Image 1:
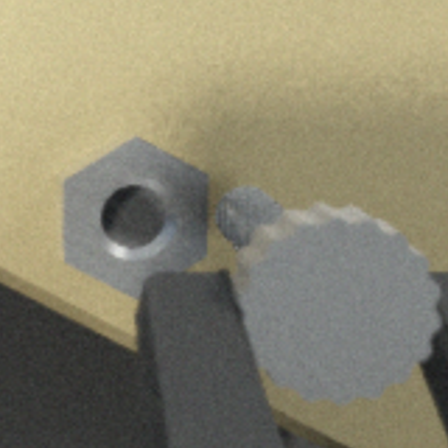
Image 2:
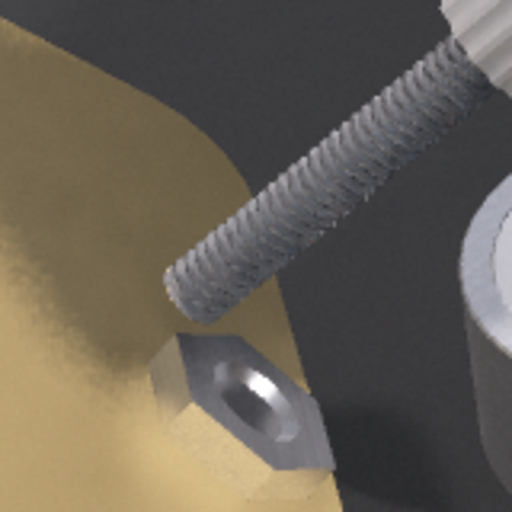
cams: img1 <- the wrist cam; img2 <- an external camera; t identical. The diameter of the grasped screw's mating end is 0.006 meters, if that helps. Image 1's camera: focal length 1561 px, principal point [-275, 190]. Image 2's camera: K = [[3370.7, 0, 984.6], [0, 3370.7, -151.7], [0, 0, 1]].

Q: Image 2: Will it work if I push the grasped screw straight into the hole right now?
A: Not yet. Swing the grasped screw's back end 8 degrees to the left and 4 degrees away from the viewer, pivoting on its leading end. Shift the grasped screw 9.6 mm to the right and 4.8 mm toward the viewer. Then slide it straight in.
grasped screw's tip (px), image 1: [244, 214]
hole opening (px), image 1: [135, 218]
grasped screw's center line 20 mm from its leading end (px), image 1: [284, 255]
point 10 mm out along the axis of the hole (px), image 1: [163, 238]
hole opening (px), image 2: [256, 400]
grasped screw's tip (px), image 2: [190, 296]
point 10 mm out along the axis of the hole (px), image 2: [336, 314]
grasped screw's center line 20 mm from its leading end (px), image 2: [366, 151]
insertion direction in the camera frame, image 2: [-0.67, 0.72, 0.18]
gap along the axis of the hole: 0.7 mm
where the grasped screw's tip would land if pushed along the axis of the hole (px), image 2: [184, 302]
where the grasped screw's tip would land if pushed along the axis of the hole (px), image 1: [242, 213]
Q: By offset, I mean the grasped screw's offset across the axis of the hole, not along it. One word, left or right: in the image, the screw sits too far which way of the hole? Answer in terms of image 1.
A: right
